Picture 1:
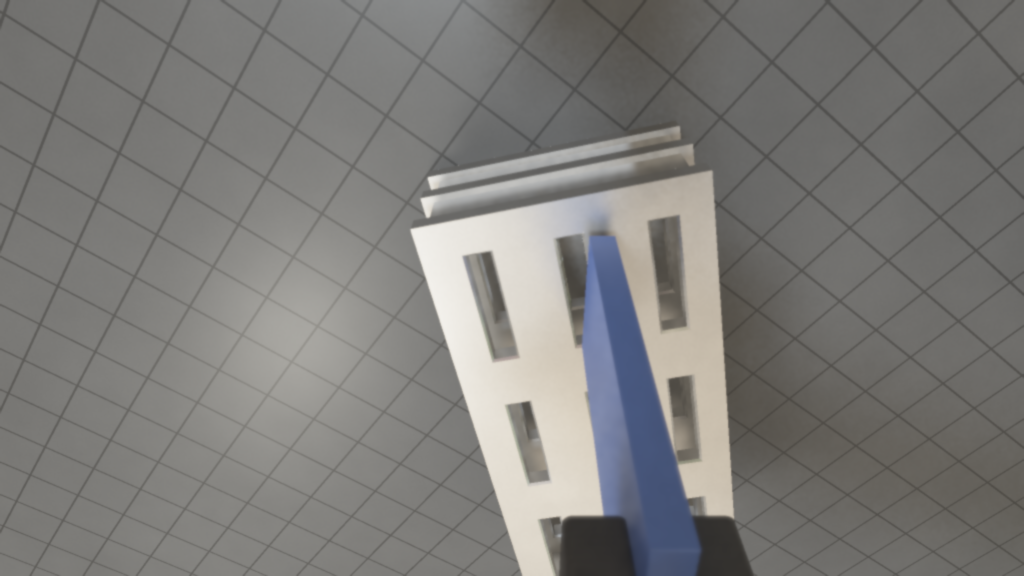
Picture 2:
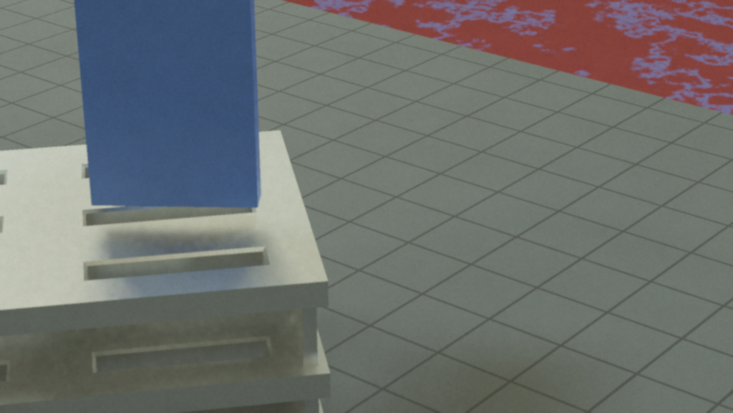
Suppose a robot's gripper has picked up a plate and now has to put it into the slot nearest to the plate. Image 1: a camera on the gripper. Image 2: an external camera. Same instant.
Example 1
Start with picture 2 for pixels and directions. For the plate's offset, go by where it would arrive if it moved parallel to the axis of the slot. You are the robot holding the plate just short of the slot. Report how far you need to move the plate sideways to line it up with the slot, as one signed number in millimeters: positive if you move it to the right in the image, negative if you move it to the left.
-2 mm

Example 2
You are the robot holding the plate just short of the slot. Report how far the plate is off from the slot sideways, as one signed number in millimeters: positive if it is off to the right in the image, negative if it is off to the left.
+2 mm

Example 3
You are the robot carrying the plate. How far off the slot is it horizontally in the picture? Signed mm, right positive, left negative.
+2 mm

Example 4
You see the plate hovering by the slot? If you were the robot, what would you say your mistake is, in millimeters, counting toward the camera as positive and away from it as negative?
+5 mm

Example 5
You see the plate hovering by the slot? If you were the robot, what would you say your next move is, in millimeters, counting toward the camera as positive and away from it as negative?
-5 mm

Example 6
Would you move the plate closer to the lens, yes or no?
No

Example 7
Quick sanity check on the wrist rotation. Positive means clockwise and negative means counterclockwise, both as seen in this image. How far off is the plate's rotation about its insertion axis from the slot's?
12°

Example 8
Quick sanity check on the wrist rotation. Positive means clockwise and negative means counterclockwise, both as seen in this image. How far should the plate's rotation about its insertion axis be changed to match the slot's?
-12°
